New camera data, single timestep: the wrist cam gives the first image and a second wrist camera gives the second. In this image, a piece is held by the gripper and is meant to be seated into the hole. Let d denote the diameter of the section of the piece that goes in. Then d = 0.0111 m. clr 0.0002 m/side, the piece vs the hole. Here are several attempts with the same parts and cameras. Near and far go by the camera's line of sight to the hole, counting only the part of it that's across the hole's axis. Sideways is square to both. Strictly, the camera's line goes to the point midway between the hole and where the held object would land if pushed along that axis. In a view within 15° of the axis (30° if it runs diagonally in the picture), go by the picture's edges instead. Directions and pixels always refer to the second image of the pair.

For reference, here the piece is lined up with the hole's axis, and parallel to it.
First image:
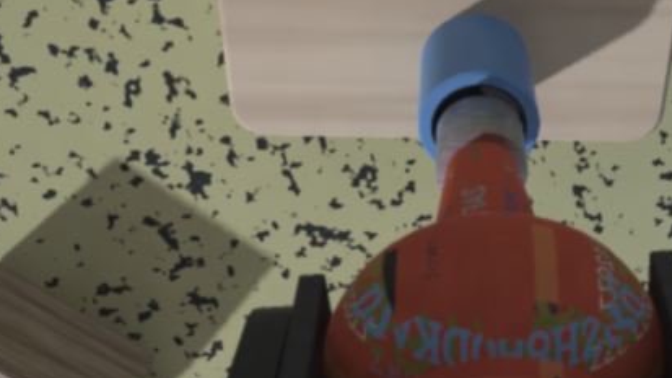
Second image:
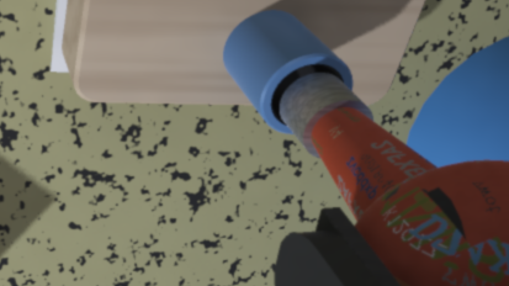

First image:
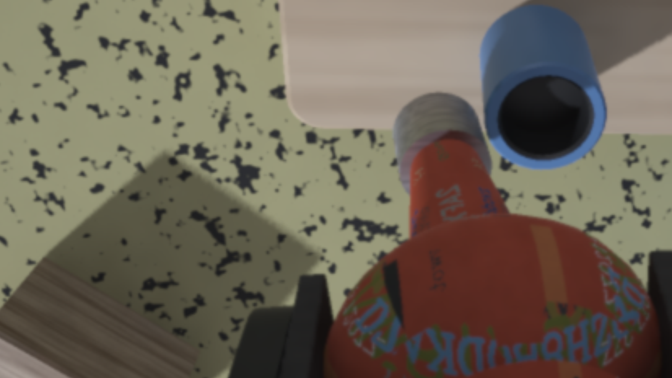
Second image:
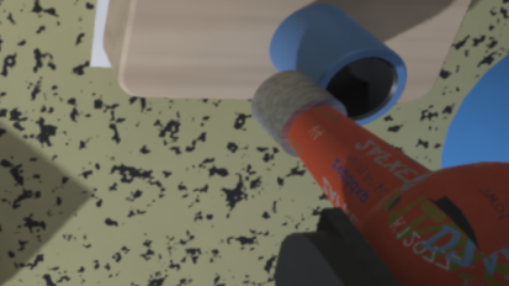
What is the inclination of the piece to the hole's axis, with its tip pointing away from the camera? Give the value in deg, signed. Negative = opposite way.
-7
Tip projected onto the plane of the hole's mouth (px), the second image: (278, 94)
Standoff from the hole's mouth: 0.0009 m

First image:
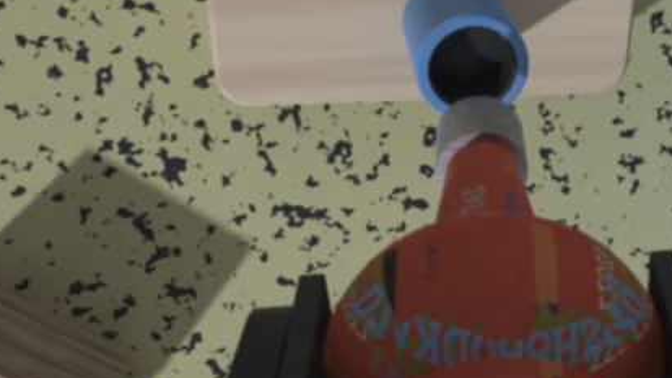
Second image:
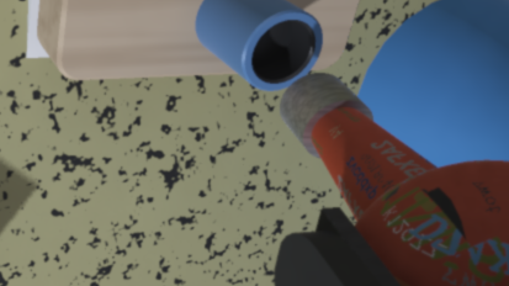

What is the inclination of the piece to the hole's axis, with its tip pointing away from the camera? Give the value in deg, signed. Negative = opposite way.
5
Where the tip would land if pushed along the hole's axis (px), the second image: (273, 72)
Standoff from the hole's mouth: 0.0114 m

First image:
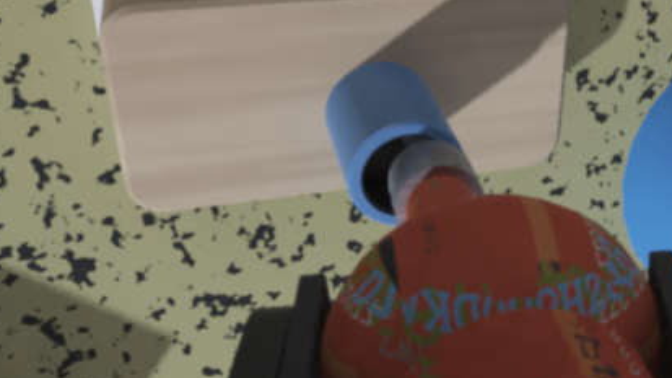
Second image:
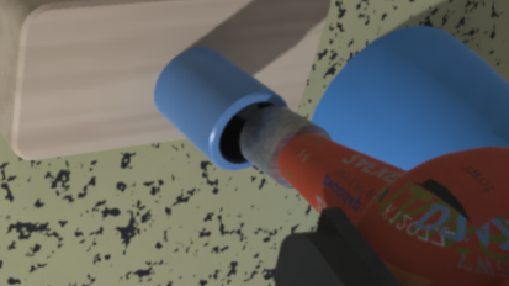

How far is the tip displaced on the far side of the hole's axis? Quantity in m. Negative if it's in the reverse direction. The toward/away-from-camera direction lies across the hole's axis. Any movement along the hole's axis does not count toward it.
0.0021

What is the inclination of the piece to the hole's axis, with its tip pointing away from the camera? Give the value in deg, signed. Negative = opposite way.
10
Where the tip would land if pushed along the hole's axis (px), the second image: (263, 131)
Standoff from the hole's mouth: 0.0011 m
